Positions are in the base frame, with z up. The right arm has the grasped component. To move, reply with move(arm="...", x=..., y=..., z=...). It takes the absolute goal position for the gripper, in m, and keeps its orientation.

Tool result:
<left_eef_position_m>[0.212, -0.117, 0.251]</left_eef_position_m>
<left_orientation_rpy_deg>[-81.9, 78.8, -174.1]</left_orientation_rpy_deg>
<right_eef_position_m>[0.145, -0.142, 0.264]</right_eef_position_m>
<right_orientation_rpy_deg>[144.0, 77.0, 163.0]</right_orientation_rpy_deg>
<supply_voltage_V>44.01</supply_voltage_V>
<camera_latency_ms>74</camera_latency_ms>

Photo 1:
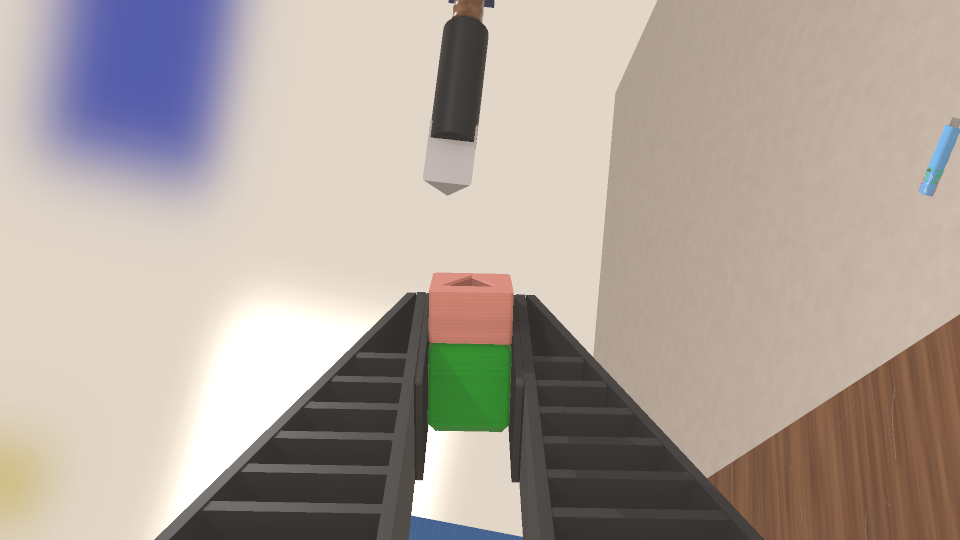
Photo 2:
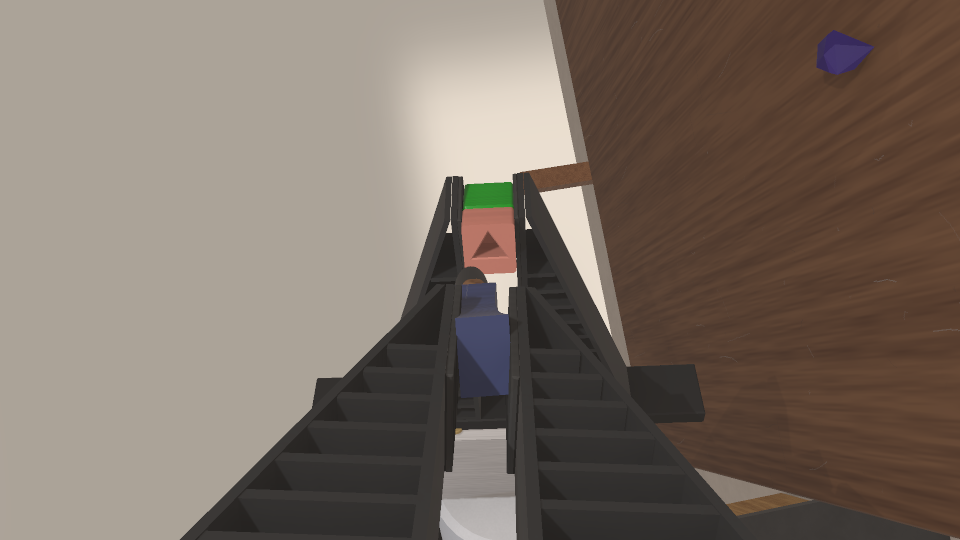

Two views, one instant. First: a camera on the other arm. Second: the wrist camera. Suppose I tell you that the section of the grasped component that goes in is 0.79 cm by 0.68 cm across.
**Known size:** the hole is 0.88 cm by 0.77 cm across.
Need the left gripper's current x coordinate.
0.212 m
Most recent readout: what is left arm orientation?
[-81.9, 78.8, -174.1]
